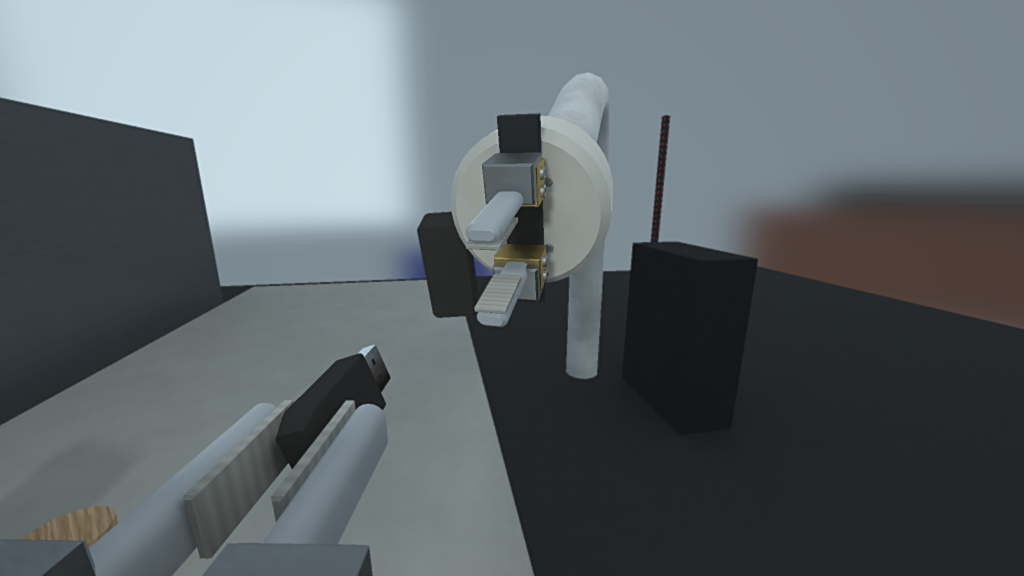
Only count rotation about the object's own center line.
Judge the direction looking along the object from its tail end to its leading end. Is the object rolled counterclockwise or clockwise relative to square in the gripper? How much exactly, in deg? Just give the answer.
Counterclockwise, 19 degrees
